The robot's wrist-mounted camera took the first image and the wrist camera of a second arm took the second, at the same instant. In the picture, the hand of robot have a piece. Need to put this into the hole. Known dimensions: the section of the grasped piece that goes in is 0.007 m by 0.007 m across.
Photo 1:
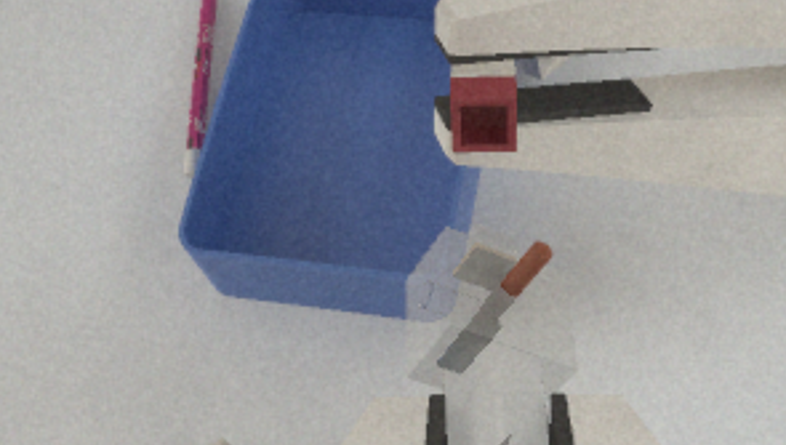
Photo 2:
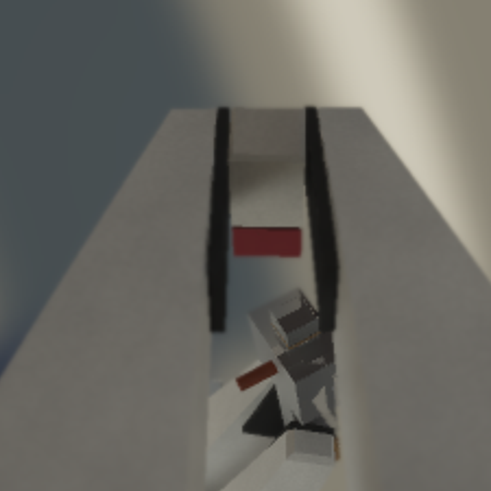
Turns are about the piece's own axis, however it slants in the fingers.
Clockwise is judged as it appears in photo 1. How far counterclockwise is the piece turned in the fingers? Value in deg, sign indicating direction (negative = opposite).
-31
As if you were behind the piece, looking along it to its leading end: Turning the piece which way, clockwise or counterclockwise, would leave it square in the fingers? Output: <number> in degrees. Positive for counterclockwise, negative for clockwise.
+31
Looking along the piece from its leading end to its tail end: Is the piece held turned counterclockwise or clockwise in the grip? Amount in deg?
31 deg counterclockwise
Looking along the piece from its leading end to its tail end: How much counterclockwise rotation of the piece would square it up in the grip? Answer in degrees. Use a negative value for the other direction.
-31
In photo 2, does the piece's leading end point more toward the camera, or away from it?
Toward
